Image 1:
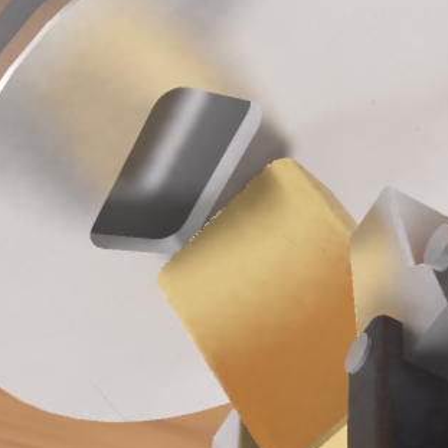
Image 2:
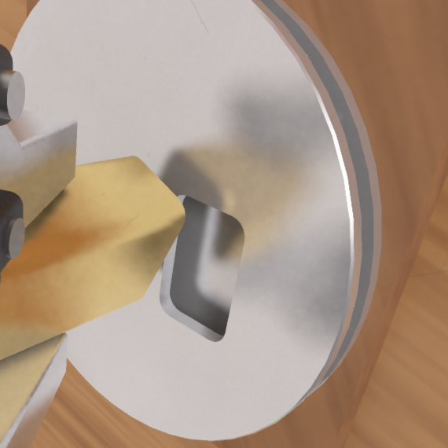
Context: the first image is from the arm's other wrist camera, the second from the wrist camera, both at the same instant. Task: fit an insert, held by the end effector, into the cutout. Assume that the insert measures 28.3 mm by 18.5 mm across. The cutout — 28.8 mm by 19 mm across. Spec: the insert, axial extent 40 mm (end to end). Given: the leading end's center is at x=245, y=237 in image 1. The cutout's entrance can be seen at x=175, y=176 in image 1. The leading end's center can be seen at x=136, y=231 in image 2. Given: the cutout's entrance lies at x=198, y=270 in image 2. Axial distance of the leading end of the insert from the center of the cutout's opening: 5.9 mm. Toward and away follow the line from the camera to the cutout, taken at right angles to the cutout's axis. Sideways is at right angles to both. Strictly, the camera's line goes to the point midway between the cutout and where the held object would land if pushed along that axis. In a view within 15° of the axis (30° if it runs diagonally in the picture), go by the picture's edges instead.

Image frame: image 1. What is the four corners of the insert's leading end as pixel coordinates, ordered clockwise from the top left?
x=151, y=278, x=280, y=152, x=334, y=198, x=214, y=311

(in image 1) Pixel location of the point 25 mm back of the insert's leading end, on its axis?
x=327, y=352

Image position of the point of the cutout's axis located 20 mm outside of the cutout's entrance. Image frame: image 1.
x=239, y=269

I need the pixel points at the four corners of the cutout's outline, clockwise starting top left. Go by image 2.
x=173, y=189, x=248, y=223, x=222, y=348, x=157, y=308

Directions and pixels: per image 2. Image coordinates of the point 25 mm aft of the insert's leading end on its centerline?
x=32, y=262

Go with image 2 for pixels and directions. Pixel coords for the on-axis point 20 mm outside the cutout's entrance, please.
x=127, y=300

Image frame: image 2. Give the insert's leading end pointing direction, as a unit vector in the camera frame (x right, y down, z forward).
[0.62, -0.29, 0.73]

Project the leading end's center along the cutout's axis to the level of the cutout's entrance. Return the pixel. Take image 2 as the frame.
x=156, y=225

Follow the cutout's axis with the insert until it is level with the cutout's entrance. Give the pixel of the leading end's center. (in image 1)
x=227, y=212

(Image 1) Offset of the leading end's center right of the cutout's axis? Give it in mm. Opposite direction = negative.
3.3

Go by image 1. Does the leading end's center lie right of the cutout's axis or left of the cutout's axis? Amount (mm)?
Right, 3.3 mm

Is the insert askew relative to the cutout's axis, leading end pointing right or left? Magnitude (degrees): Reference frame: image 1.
0°

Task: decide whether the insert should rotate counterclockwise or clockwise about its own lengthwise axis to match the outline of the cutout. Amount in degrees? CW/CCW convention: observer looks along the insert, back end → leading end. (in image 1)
Counterclockwise, 22°

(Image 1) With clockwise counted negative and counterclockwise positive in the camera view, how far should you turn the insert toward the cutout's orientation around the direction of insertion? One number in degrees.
+22°

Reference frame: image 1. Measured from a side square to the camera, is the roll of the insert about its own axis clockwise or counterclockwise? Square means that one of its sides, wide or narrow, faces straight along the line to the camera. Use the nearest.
Counterclockwise

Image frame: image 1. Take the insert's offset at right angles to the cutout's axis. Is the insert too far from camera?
Yes

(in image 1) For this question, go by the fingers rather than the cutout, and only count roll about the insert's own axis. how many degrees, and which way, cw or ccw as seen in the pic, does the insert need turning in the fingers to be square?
22° ccw
